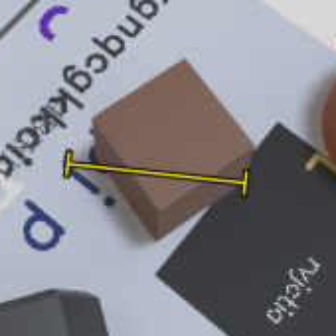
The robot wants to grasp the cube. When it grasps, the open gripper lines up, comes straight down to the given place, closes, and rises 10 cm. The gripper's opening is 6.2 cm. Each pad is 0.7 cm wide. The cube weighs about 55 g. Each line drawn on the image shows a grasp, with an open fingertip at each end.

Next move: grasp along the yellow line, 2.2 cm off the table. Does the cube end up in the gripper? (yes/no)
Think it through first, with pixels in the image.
Open fingertips: (67, 163) and (245, 183)
Way in: clear.
The fingers overlap it by 1.7 cm from their tips.
They meet a corner or a slope.
That's too steep for friction to hold.
Answer: no
